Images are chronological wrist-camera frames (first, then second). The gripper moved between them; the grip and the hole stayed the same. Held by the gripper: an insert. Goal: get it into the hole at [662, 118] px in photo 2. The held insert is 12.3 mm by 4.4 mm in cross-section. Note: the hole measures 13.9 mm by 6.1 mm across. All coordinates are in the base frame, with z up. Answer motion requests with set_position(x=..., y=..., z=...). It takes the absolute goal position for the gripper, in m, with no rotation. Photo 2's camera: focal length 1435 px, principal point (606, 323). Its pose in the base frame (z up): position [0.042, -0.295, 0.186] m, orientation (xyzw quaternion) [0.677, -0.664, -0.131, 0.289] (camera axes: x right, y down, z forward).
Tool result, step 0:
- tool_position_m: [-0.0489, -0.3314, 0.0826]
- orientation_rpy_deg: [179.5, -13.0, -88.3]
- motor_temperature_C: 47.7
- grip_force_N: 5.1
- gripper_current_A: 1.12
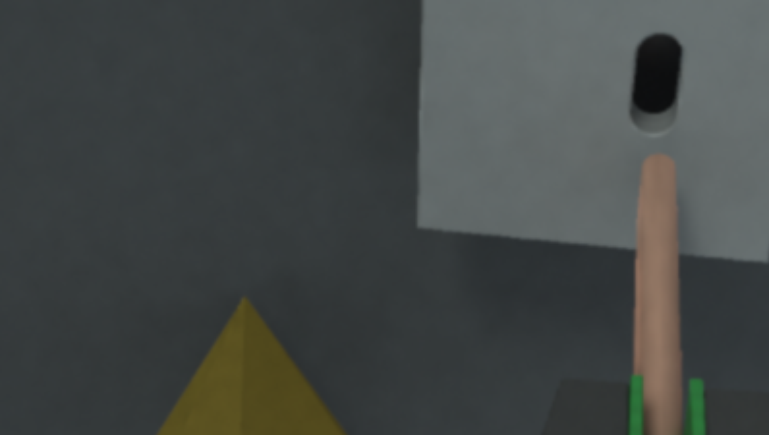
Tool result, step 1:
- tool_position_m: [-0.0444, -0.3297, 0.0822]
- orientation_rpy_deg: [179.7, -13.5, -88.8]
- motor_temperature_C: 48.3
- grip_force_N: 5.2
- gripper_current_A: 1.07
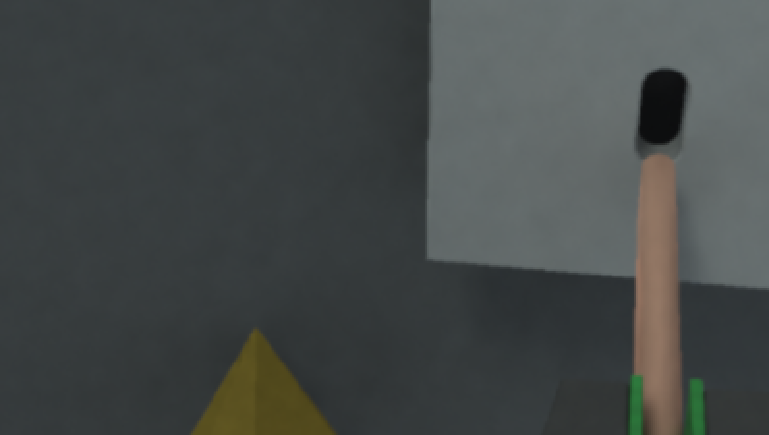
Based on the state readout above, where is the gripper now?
[-0.0444, -0.3297, 0.0822]
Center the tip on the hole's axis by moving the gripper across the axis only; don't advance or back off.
set_position(x=-0.0357, y=-0.3296, z=0.0822)
